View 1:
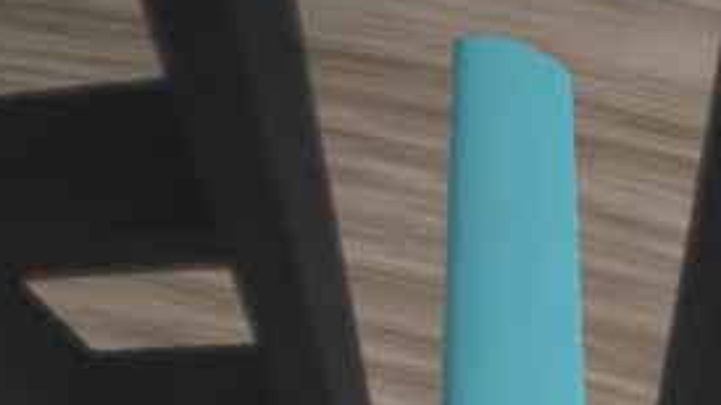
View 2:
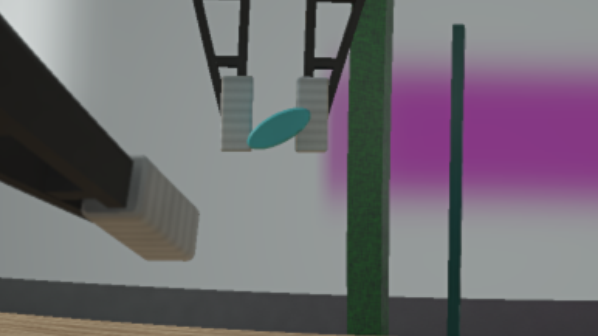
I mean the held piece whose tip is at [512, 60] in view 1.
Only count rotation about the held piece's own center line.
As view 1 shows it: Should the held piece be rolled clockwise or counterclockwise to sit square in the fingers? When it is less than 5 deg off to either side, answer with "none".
Counterclockwise
